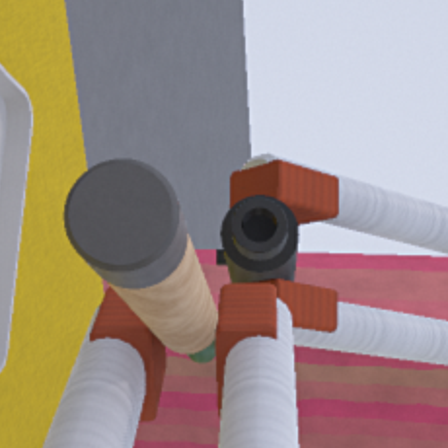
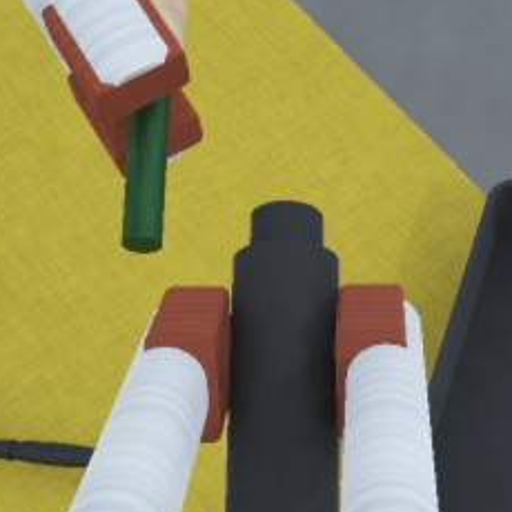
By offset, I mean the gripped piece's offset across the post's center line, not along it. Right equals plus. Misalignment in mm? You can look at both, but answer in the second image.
23.9 mm
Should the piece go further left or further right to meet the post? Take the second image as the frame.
left
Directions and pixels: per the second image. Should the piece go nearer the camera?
No
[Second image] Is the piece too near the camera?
Yes
